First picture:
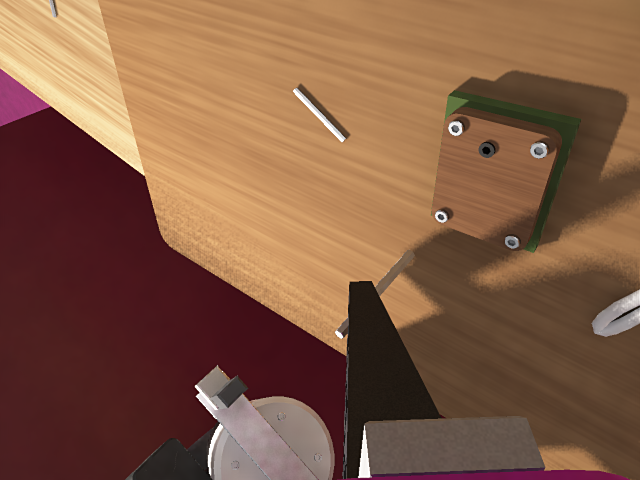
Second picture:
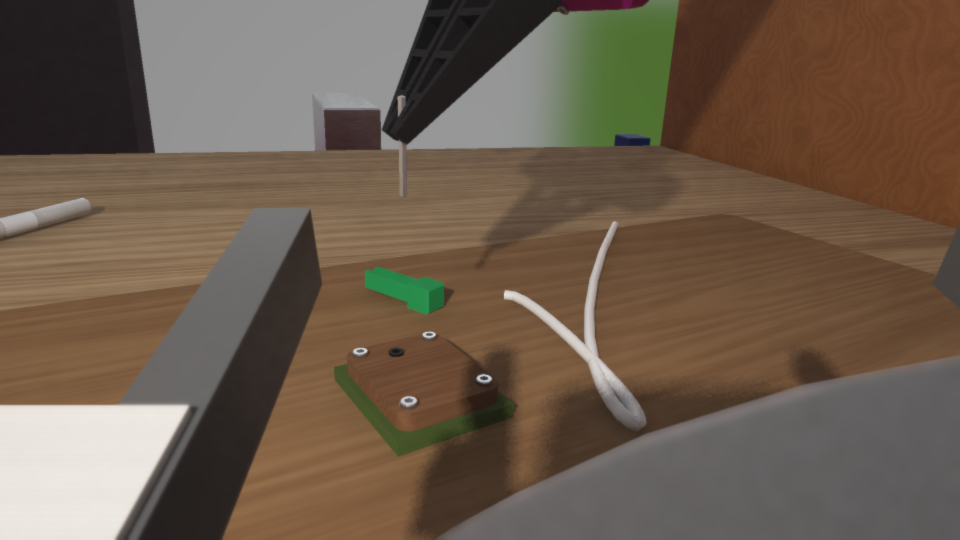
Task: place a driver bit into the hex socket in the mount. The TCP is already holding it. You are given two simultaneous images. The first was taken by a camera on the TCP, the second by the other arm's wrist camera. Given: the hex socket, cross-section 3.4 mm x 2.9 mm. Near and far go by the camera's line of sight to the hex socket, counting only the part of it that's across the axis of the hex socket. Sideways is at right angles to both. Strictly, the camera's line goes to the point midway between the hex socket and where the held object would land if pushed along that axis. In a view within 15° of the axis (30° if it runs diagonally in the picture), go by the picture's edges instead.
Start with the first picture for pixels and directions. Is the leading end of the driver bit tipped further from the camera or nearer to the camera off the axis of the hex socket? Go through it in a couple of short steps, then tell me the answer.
If it were straight, the driver bit would be seen about 46° from end-on
It's seen about 52° from end-on
Its back end leans 52 - 46 = 6° further from the camera, so its leading end points nearer to the camera
Answer: Nearer
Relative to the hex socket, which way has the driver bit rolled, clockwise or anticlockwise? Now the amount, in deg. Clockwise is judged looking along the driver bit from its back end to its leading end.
Hard to tell from this view: somewhere between 26° clockwise and 7° anticlockwise. I'd look again from closer, or from another side.
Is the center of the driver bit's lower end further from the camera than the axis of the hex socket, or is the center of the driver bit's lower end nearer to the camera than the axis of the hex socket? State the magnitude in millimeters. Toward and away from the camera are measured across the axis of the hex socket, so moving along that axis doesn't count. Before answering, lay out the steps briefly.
The first picture: leading end at (410, 253), hex socket at (486, 150)
The second picture: leading end at (403, 195), hex socket at (396, 351)
Let g be the gap along the axis, d the offset away from the first picture's camera, and s the offset to the right in the first picture
s ≈ 3.3 mm
In the first picture it looks 36.0 mm out along the axis: 0.53 g + 0.85 d - 0.01 s = 36.0
In the second picture it looks 56.5 mm out along the axis: 0.89 g - 0.46 d = 56.5
Solving: g = 64.6 mm, d = 2.1 mm
Answer: Further, 2.1 mm
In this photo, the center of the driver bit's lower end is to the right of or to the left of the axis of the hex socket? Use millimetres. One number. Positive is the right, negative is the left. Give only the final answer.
3.3
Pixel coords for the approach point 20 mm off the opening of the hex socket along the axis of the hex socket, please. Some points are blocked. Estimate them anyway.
(465, 174)
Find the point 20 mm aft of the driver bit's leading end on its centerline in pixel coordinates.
(373, 295)
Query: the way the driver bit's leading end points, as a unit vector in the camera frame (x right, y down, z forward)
[0.62, -0.57, 0.54]
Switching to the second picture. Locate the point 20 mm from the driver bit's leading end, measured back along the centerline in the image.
(402, 142)
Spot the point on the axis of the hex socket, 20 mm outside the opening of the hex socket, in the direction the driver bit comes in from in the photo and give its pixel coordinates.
(395, 305)
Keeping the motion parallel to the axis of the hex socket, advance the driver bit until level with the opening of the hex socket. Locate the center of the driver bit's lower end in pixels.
(404, 353)
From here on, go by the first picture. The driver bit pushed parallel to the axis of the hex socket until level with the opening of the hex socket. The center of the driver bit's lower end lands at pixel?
(490, 159)
